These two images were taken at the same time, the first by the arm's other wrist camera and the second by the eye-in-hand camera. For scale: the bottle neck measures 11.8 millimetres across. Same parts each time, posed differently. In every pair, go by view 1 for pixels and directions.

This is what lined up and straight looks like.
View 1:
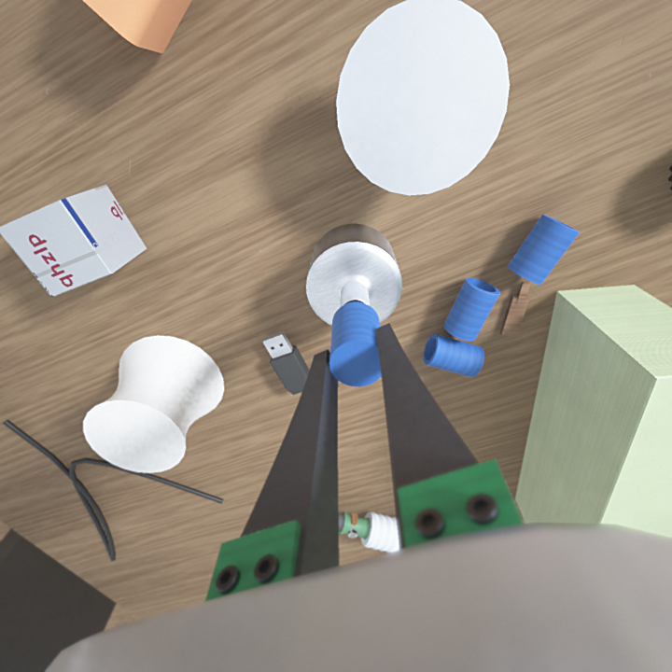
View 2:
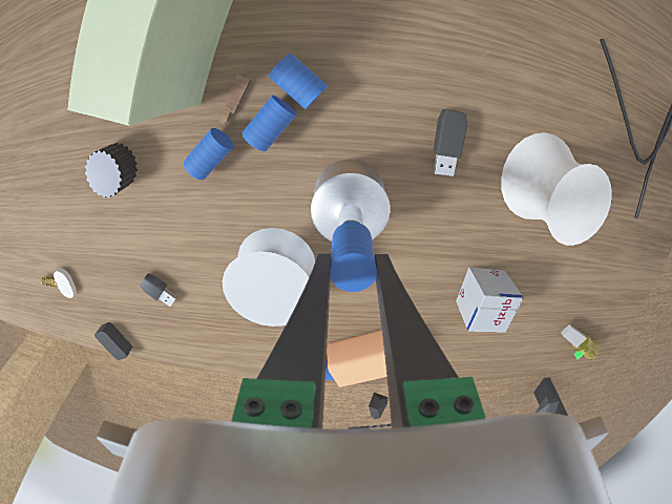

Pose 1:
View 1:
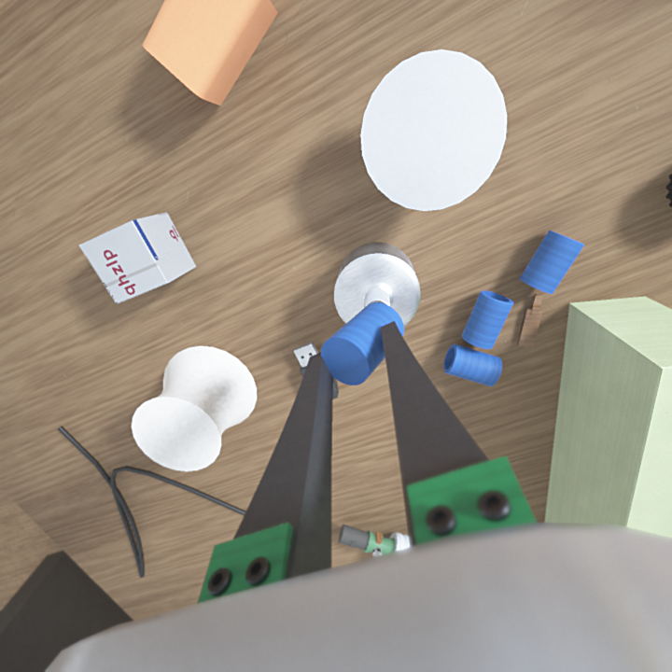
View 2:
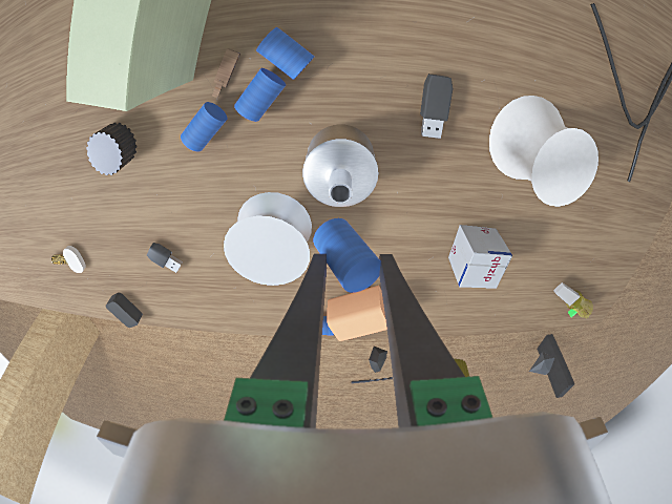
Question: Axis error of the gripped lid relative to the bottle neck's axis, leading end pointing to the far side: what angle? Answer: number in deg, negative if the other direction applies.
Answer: -6.0
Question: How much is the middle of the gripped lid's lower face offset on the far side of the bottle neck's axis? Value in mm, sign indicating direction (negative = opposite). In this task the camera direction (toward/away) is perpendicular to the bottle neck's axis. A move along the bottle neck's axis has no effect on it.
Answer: -5.9
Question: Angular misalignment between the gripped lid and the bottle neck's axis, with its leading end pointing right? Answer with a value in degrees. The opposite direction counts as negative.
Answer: 27.5
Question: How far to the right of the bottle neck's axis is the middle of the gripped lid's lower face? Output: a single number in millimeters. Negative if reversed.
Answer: 1.6
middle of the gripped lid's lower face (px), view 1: (381, 324)

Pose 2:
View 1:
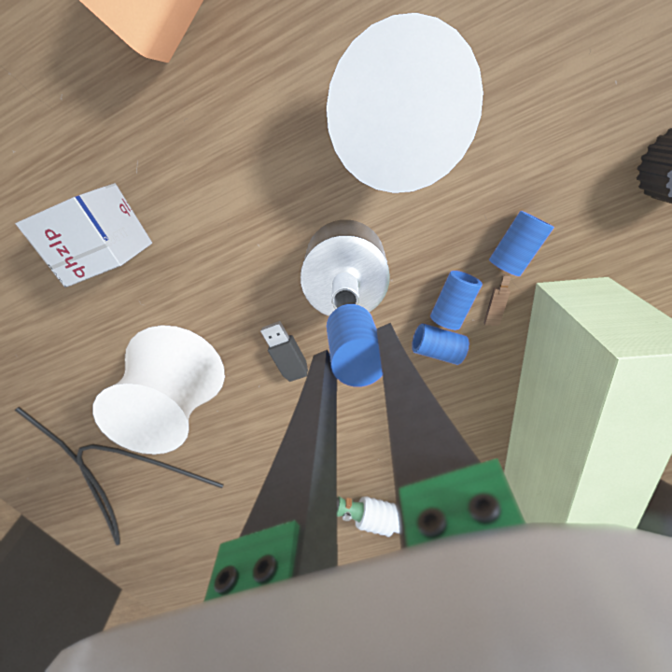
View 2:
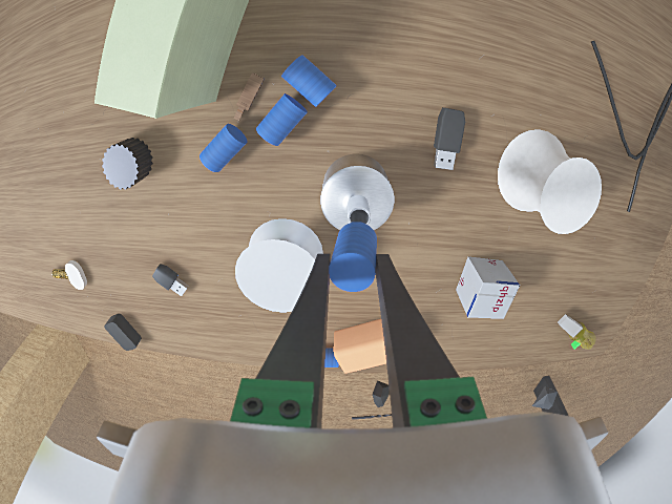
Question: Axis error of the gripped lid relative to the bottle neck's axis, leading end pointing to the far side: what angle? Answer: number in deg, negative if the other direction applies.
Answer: 2.6
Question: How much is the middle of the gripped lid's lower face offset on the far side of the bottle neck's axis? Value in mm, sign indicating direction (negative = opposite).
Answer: -0.7
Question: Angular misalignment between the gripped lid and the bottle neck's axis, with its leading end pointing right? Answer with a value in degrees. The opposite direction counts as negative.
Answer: -6.1
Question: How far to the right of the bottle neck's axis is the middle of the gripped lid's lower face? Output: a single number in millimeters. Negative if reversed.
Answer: 1.8
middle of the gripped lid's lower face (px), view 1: (349, 325)

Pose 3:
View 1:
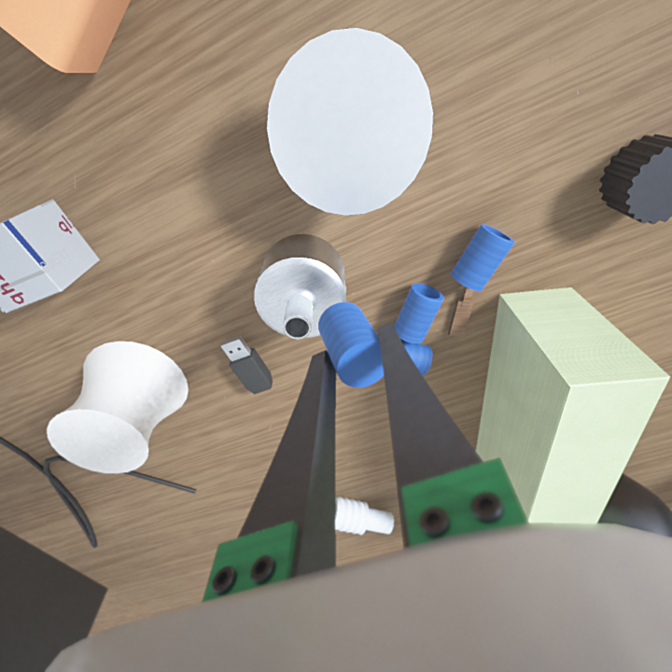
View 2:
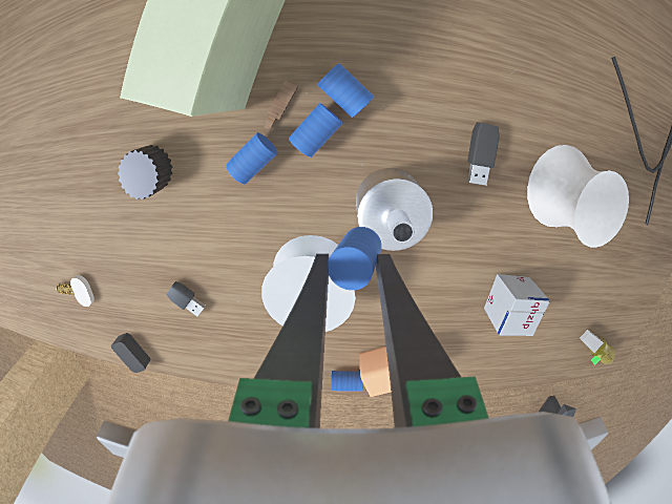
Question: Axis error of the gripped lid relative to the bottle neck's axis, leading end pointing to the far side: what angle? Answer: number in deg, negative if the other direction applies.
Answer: 2.6
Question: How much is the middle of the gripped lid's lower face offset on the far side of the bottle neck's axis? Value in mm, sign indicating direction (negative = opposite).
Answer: -11.3
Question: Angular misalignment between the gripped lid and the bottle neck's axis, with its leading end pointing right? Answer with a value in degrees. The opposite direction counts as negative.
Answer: -14.1
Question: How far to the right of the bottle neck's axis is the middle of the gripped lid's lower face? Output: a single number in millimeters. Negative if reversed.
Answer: 16.9
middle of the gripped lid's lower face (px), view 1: (341, 322)

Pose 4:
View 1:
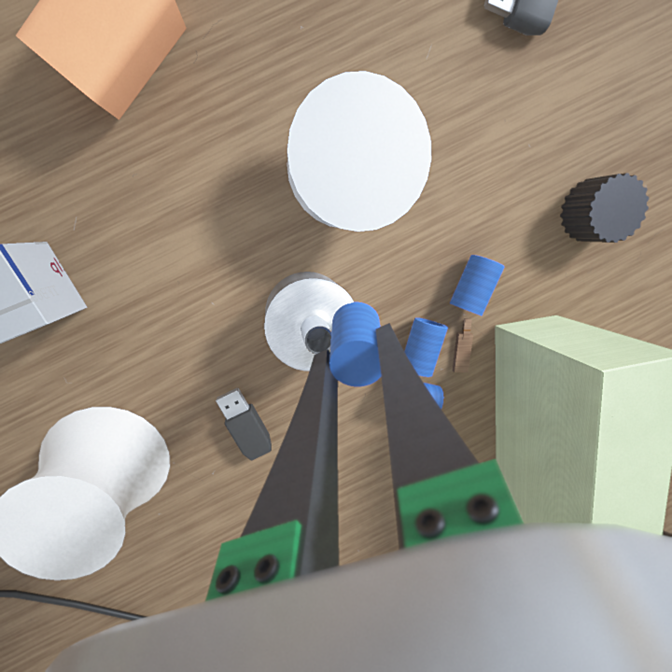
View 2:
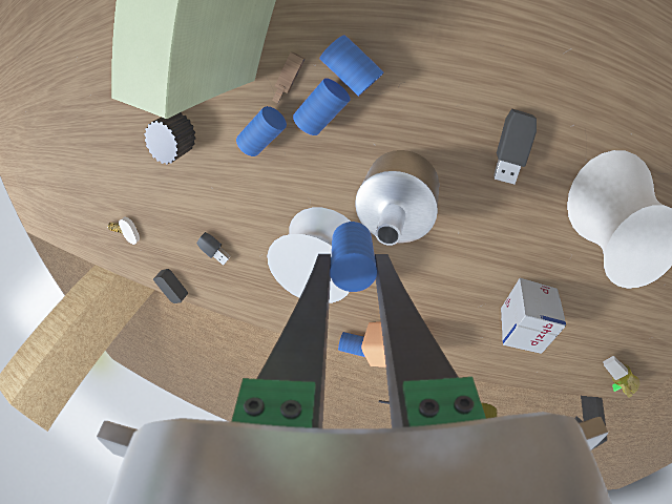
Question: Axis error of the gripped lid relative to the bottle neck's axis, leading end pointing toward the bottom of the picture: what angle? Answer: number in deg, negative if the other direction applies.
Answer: -15.4
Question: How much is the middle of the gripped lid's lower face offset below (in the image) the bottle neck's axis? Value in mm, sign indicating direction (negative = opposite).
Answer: -7.8
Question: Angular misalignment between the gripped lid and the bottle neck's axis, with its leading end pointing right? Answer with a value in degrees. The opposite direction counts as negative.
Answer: 10.2
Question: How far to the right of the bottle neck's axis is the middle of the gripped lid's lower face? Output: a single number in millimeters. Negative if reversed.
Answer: 12.9
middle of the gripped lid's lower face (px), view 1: (355, 323)
